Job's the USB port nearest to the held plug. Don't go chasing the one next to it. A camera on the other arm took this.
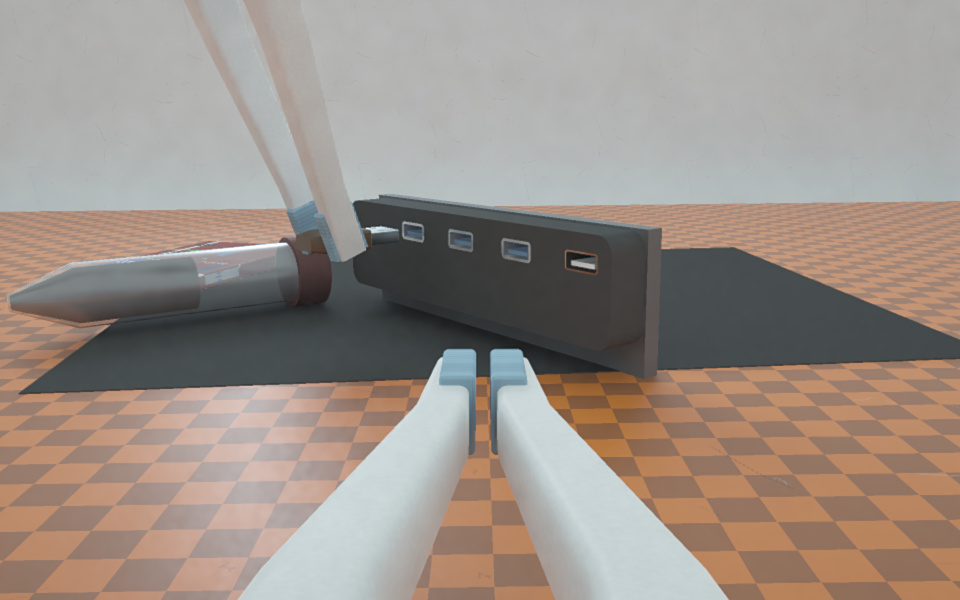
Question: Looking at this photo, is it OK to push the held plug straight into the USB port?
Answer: Yes. It's lined up and straight, so push it straight in.
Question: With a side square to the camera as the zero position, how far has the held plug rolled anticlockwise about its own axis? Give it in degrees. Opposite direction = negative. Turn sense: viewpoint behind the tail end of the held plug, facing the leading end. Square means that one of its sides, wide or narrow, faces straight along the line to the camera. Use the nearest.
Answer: -9.2
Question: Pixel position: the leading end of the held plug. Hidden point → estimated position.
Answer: [390, 234]
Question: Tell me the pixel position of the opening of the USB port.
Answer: [412, 231]
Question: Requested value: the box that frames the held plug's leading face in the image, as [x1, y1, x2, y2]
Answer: [381, 226, 399, 242]
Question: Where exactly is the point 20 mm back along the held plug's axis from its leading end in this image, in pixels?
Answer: [342, 239]
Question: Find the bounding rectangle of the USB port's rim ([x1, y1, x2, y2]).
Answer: [403, 223, 422, 240]
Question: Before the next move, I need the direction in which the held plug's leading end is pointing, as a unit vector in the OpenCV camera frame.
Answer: [0.78, -0.14, 0.61]
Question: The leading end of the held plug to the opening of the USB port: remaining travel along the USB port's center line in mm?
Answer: 9.9 mm
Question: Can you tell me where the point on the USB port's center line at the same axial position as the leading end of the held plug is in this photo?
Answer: [390, 234]
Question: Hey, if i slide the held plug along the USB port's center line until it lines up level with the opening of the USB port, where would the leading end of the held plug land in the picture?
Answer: [412, 231]
